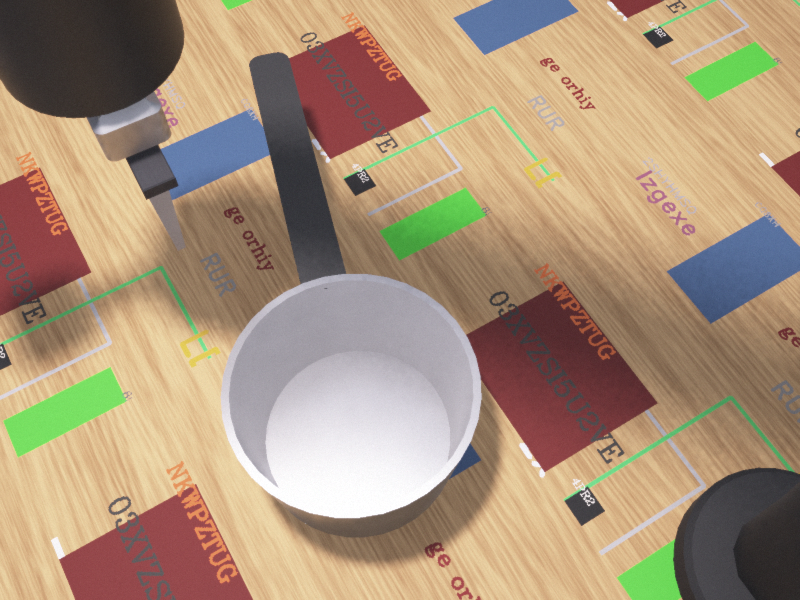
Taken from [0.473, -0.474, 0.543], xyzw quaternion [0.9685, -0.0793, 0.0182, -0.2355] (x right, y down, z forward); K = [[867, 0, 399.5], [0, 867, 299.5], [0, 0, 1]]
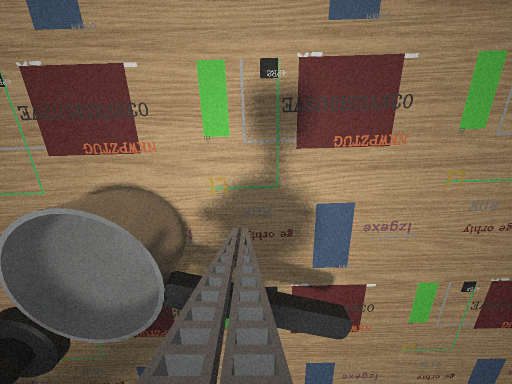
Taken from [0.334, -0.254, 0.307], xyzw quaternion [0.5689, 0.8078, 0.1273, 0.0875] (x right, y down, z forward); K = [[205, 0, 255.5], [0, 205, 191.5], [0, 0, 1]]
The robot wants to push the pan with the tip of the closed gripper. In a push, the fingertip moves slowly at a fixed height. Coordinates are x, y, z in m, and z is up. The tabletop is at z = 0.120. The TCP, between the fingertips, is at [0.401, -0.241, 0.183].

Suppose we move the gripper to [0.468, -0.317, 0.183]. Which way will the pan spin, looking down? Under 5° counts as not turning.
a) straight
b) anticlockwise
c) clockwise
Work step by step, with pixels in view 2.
The push goes from [240, 230] to [112, 276].
In view 2, it goes mostly left.
The center of mass is at [131, 253]. Projected to the push's height, it's at [105, 279].
The push's line passes through the center of mass.
Pushing left, through the center of mass, slides it with almost no turn.
Answer: a
